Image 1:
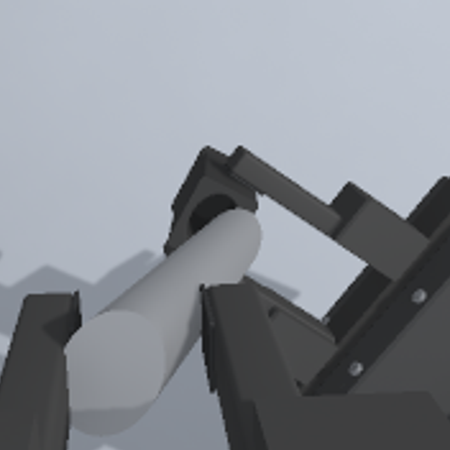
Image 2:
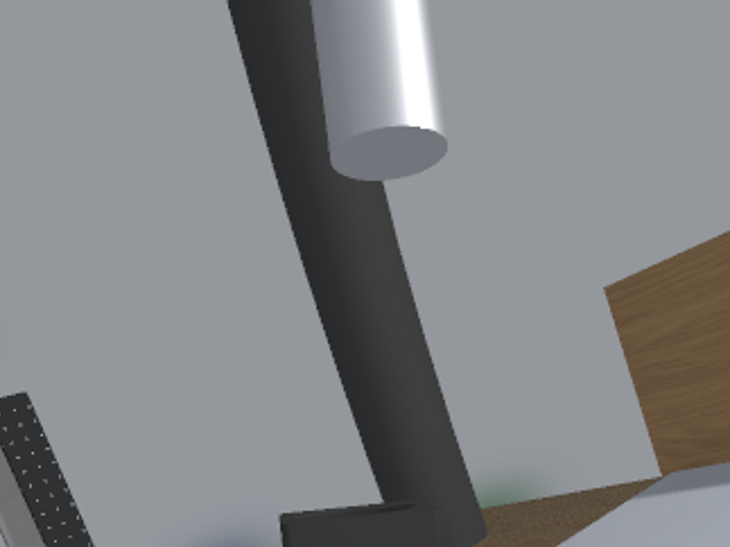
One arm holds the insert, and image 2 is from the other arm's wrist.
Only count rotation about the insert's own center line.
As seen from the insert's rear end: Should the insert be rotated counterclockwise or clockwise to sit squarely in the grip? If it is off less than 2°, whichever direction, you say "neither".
counterclockwise
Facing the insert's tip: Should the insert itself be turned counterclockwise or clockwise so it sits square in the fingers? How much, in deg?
clockwise, 33°
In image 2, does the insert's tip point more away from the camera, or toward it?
toward
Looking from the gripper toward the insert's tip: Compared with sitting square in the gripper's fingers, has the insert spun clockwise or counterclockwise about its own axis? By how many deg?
clockwise, 33°
